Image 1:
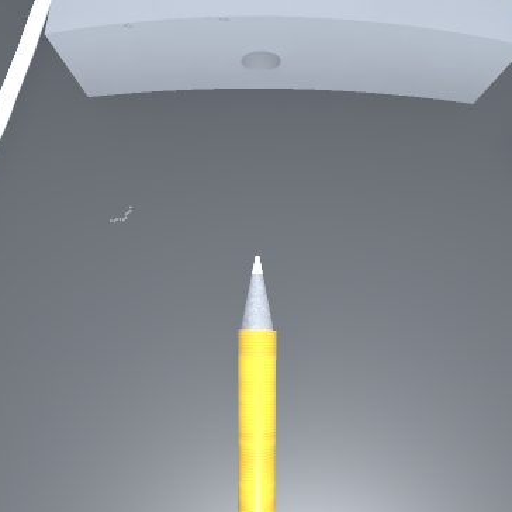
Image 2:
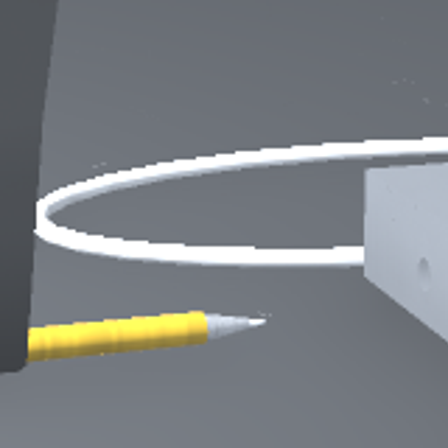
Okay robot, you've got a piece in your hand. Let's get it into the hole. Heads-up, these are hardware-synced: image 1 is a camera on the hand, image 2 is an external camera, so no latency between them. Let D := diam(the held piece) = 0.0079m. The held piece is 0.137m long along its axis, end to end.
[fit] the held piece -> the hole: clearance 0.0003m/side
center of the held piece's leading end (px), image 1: (257, 256)
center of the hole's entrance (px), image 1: (261, 61)
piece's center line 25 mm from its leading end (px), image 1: (256, 376)
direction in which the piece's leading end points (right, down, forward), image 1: [0.00, -1.00, 0.01]
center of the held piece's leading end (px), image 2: (263, 321)
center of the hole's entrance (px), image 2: (424, 274)
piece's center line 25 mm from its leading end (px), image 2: (164, 331)
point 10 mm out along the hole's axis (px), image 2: (387, 278)
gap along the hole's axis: 41.7 mm
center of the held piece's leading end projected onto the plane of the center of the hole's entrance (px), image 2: (422, 305)
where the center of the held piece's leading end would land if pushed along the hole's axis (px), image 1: (257, 80)

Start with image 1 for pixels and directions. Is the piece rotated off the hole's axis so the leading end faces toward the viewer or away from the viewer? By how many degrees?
0 degrees

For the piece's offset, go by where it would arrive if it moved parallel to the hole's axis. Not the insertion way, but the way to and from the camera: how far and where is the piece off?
8.3 mm too far from the camera

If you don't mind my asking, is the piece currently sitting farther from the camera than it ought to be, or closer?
farther

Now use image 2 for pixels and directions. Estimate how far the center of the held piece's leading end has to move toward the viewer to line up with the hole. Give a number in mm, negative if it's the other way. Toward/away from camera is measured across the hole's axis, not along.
+3.3

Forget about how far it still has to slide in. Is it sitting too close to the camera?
No
